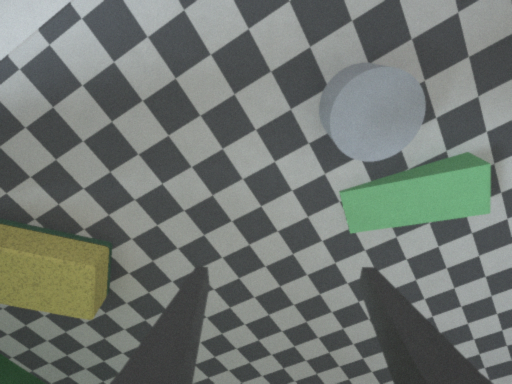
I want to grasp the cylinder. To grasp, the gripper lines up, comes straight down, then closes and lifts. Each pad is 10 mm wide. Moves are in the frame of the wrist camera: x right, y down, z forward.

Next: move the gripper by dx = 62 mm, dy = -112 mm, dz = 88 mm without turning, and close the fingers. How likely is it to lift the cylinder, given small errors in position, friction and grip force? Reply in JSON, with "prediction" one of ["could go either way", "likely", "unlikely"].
{"prediction": "unlikely"}

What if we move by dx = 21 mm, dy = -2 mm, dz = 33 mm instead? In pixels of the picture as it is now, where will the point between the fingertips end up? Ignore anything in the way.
[320, 251]

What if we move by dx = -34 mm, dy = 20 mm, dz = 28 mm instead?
[205, 300]
